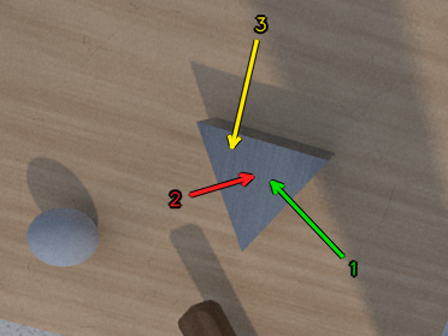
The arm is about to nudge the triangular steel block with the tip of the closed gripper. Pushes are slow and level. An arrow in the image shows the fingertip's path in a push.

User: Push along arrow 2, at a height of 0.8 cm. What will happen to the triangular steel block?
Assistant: It slides along with almost no turn.
